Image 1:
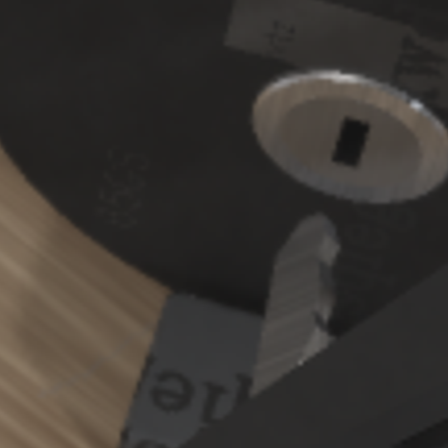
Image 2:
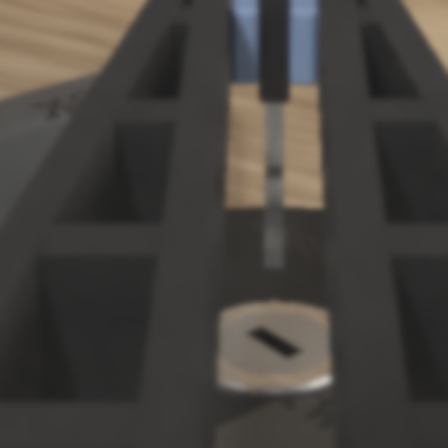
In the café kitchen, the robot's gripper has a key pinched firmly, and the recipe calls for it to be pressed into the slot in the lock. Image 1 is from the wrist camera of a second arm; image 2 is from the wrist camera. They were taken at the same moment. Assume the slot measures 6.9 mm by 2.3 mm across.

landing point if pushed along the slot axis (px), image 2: (274, 338)
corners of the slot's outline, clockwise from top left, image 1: (344, 115), (371, 123), (357, 168), (331, 160)
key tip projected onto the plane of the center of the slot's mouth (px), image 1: (342, 144)

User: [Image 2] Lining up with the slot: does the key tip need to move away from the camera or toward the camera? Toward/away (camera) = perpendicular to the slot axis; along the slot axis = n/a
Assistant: toward

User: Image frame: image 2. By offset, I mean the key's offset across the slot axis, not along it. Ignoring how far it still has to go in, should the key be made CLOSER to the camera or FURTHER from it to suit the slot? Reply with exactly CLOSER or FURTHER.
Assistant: CLOSER
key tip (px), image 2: (274, 262)

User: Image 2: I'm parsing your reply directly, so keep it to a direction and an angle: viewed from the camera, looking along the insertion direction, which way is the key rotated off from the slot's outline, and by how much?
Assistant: clockwise 41°

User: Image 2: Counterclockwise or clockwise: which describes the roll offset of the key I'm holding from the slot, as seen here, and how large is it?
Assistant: Clockwise, 41°.
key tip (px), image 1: (318, 222)
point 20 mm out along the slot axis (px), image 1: (290, 331)
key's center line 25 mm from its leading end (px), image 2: (274, 44)
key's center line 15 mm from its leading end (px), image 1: (293, 358)
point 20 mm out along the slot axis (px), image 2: (272, 158)
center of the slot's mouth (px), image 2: (273, 342)
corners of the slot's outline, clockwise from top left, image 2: (244, 333), (261, 326), (304, 351), (287, 359)
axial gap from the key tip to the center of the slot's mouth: 8.4 mm
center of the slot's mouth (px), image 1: (351, 142)

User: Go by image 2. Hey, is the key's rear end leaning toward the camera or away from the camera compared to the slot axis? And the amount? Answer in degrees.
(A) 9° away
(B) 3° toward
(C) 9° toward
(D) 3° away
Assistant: C

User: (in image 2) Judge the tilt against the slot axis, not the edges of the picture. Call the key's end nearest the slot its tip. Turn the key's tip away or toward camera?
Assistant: toward

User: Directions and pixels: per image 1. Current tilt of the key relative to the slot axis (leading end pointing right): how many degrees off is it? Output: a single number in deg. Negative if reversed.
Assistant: -6

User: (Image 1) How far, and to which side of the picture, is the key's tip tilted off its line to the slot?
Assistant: 6° to the left
